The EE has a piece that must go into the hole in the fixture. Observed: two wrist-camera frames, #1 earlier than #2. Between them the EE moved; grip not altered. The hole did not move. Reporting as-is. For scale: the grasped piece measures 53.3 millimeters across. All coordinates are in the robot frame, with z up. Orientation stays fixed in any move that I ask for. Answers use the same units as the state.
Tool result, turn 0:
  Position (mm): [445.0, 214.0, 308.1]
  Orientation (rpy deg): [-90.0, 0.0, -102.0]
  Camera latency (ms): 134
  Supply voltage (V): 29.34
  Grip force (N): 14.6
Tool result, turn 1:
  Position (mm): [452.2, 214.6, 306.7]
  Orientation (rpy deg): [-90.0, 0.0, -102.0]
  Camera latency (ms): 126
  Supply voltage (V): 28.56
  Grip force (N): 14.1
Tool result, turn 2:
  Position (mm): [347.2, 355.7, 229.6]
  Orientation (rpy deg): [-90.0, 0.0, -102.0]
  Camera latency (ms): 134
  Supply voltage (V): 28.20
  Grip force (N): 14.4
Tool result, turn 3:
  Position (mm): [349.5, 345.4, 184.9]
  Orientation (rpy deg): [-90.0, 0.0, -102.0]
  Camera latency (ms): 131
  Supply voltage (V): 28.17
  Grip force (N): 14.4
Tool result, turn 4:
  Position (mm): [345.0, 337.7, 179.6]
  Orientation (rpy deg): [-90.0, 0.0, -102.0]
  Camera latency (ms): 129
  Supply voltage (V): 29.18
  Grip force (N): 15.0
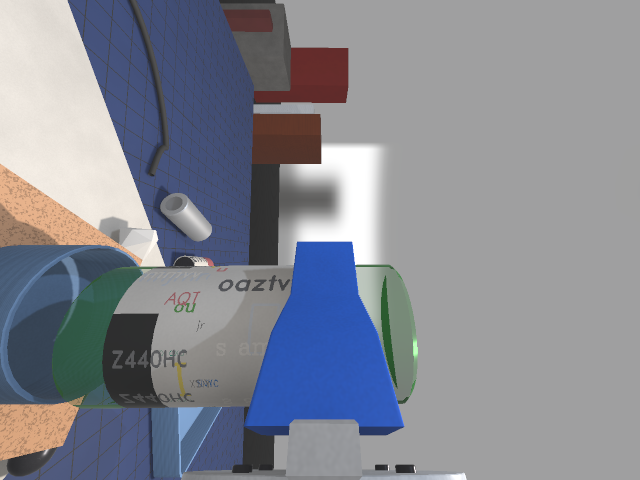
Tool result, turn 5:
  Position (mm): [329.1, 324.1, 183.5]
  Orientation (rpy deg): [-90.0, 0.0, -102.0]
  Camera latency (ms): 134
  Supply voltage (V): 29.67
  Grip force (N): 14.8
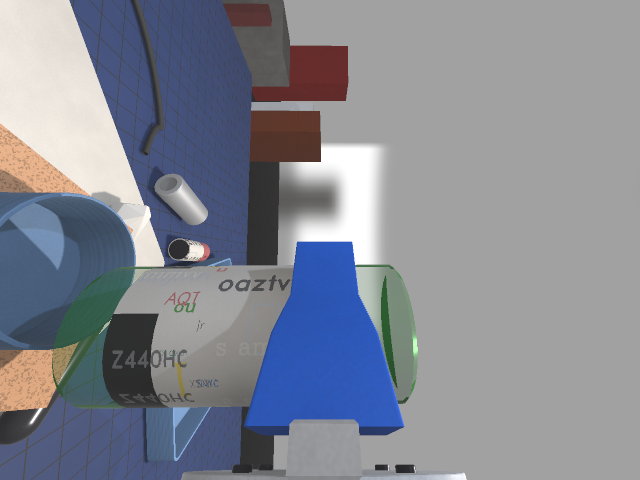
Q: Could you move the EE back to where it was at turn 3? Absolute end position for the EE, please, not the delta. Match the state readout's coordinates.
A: [349.5, 345.4, 184.9]
